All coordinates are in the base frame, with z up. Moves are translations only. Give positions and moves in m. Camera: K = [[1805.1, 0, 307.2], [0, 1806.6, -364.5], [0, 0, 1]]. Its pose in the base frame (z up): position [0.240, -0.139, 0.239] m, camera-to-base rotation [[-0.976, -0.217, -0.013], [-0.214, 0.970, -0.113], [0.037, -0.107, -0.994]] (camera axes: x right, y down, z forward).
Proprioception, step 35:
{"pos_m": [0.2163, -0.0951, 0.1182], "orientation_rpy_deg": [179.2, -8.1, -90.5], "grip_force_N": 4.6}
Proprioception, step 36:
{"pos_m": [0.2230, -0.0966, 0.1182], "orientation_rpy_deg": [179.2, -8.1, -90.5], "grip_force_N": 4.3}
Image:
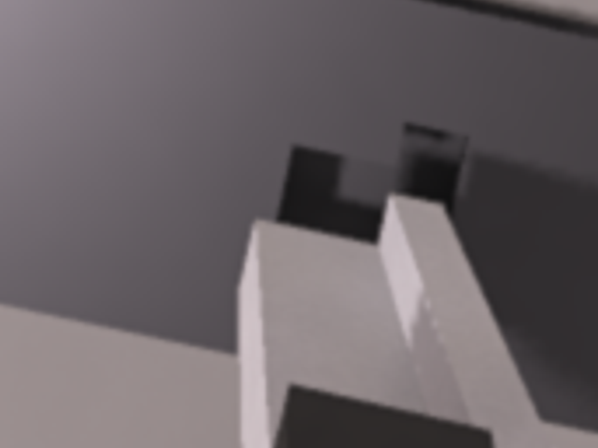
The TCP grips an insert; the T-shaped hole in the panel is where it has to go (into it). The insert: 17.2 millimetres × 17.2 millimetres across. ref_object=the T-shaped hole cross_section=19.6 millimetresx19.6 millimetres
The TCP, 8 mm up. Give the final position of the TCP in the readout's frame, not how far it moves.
[0.2230, -0.0966, 0.1262]
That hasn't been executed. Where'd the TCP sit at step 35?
[0.2163, -0.0951, 0.1182]
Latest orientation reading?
[179.2, -8.1, -90.5]
